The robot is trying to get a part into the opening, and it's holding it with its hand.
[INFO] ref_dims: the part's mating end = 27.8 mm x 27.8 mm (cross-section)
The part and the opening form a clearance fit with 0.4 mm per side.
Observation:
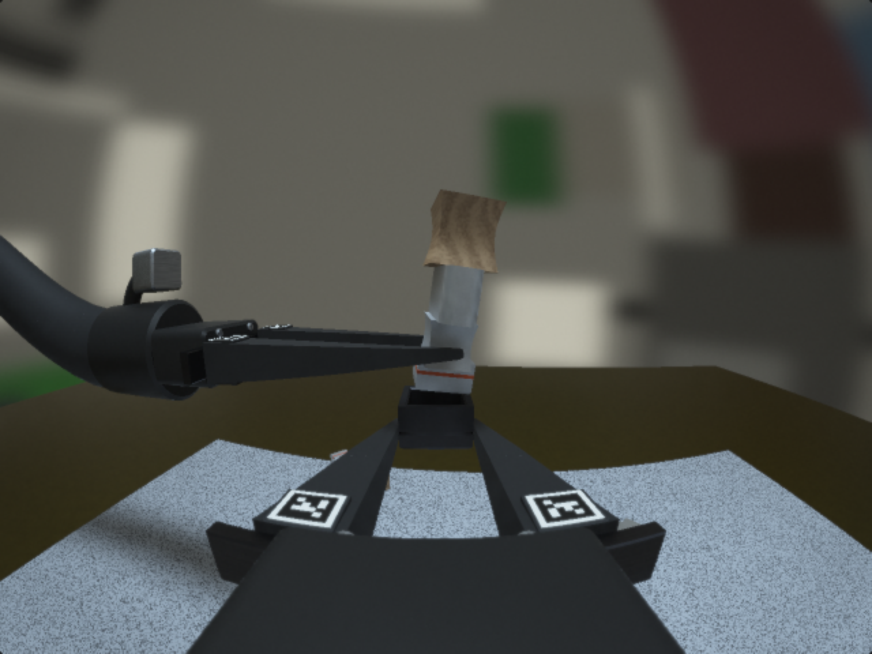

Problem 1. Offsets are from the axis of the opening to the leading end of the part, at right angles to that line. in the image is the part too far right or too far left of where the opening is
too far right

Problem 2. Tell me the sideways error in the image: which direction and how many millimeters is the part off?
Right, 1.9 mm

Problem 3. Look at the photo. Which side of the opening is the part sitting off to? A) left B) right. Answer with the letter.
B

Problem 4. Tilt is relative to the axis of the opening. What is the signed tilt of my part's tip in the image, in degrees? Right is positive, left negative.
-8°

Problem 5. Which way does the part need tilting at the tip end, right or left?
Right
